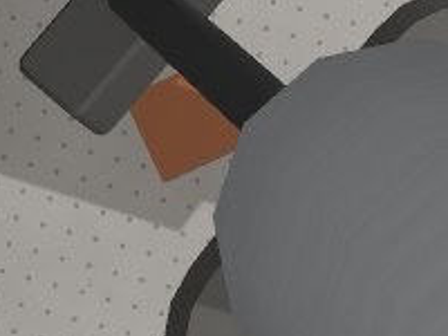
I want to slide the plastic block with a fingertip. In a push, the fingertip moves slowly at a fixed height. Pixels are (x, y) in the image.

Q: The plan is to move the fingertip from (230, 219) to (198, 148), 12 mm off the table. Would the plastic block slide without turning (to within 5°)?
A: Yes.
